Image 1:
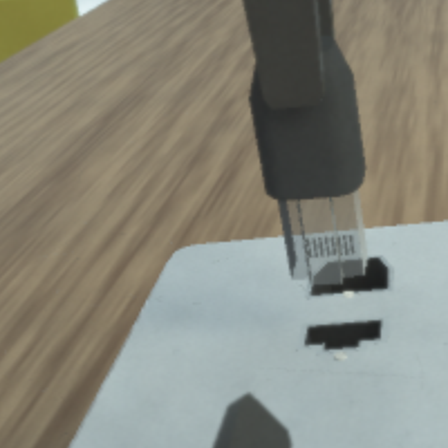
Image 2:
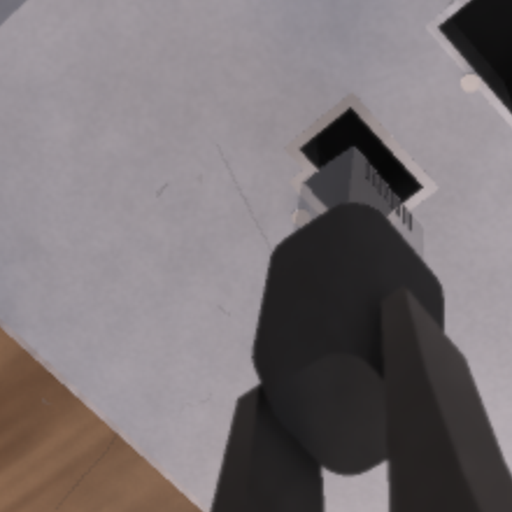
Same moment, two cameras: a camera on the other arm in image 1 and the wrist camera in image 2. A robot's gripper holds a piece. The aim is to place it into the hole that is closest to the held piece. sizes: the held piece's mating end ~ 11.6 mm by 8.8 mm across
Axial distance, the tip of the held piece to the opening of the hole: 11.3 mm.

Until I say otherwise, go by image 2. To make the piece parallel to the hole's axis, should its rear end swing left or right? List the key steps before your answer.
Leading end at (363, 203)
30 mm back along its center line: (348, 370)
If it were straight, that would be at (376, 352)
The difference has a component of 29.6 px left
At about 12.06 px/mm, that's 29.6 / 12.06 = 2.5 mm
Its rear end leans asin(2.5 / 30) = 5° that way, so its leading end points right
So: right
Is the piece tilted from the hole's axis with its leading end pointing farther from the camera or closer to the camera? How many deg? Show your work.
If it were straight, the piece would be seen about 24° from end-on
It's seen about 28° from end-on
Its rear end leans 28 - 24 = 4° farther from the camera, so its leading end points closer to the camera
So: closer, 4°
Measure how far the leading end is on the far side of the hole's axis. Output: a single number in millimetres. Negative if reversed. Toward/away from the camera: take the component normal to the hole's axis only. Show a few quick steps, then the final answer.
Image 2: leading end at (363, 203), hole at (361, 168)
Image 1: leading end at (330, 268), hole at (343, 332)
Let g be the gap along the axis, d the offset away from image 2's camera, and s the offset to the right in image 2
s ≈ -0.1 mm
In image 2 it looks 3.6 mm out along the axis: 0.39 g + 0.92 d = 3.6
In image 1 it looks 10.4 mm out along the axis: 0.9 g - 0.29 d + 0.32 s = 10.4
Solving: g = 11.3 mm, d = -0.9 mm
So: -0.9
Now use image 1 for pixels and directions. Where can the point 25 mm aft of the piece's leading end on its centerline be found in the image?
(307, 121)
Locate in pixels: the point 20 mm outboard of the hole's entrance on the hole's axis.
(327, 217)
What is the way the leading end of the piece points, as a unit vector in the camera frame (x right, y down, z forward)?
[0.13, 0.88, 0.46]
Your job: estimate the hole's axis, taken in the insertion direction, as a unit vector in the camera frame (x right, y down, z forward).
[0.12, 0.92, 0.37]
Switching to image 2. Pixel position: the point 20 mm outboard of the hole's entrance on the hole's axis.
(368, 249)
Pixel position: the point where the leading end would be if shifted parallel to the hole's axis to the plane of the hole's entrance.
(359, 160)
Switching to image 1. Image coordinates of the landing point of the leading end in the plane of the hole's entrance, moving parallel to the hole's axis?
(338, 332)
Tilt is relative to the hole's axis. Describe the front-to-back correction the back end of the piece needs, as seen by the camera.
Leaning away from the camera
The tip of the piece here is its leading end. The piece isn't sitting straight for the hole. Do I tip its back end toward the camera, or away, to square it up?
Away
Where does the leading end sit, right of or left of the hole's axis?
left
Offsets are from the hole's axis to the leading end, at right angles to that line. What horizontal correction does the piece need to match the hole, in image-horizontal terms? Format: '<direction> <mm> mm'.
right 0.7 mm
